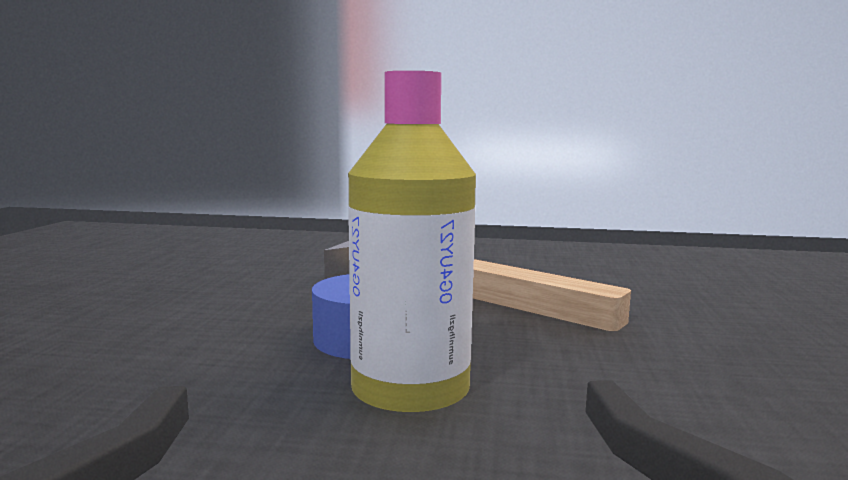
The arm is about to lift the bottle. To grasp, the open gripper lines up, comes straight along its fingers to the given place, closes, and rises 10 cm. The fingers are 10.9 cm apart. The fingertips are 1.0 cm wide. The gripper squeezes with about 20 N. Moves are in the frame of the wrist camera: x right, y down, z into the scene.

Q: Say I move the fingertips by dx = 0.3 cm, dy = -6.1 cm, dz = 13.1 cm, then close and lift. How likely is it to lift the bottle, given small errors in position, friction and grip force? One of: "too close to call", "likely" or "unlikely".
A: too close to call

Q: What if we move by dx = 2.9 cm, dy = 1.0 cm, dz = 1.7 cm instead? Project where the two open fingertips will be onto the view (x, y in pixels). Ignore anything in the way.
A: [306, 422] and [664, 416]
